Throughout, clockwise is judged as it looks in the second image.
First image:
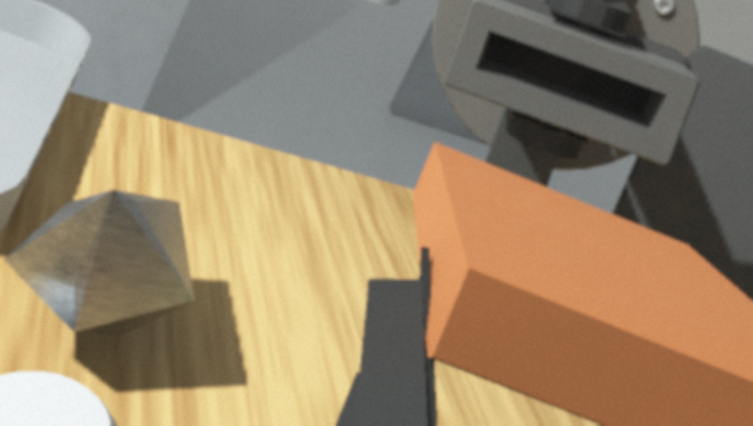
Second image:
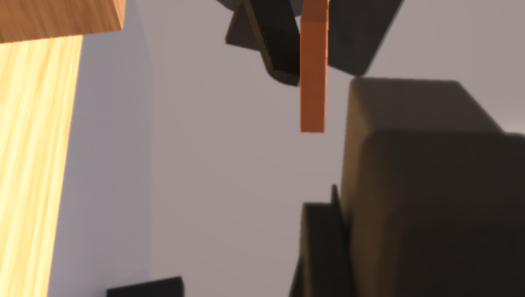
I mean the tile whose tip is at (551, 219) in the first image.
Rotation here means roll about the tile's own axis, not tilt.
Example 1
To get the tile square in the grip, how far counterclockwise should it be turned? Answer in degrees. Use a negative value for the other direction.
-20
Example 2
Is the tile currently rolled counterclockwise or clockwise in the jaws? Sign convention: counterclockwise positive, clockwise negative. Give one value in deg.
20
